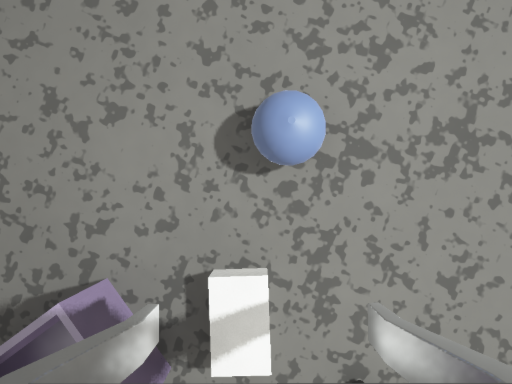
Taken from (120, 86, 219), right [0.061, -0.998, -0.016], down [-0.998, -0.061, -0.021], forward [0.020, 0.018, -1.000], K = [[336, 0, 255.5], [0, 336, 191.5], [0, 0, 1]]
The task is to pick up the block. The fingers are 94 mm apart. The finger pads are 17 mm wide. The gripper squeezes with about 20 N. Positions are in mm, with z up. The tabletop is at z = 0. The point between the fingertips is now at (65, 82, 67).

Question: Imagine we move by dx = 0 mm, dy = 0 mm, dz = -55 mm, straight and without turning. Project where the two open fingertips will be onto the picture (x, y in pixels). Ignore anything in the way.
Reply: (186, 290) and (339, 289)

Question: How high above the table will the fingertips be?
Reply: 12 mm

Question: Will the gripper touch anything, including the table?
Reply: No

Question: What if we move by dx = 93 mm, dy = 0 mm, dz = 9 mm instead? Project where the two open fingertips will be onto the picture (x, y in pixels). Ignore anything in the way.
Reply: (166, 112) and (386, 108)

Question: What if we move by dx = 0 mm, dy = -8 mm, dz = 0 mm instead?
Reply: (177, 323) and (386, 322)

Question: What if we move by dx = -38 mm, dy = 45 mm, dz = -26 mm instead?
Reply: (85, 370) and (262, 370)

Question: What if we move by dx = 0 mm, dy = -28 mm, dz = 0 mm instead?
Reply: (220, 327) and (430, 326)
